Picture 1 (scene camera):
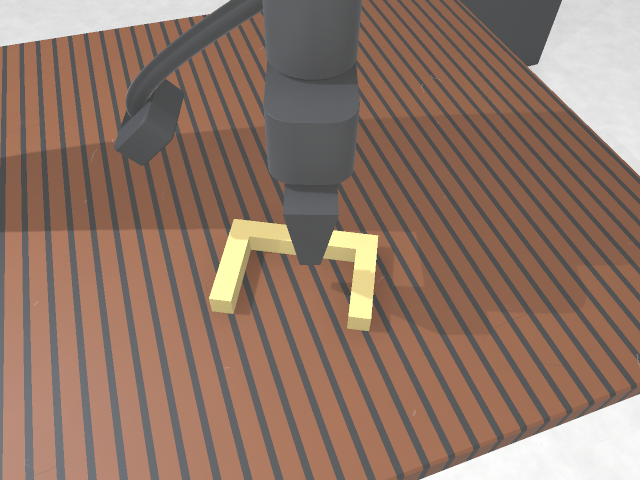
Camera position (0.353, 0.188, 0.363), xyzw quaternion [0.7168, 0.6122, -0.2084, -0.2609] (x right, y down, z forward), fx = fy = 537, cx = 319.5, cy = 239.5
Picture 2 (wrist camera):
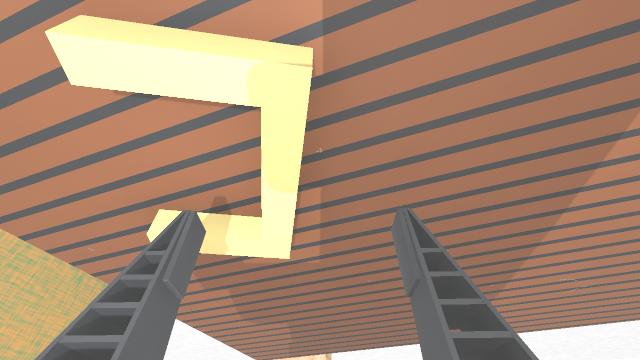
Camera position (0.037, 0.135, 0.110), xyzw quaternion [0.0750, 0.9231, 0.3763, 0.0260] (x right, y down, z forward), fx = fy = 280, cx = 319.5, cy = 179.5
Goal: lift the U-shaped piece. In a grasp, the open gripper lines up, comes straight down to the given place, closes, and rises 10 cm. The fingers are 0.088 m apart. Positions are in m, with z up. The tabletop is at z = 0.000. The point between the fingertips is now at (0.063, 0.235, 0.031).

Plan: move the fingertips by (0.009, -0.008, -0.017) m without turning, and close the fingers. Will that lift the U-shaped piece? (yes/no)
yes
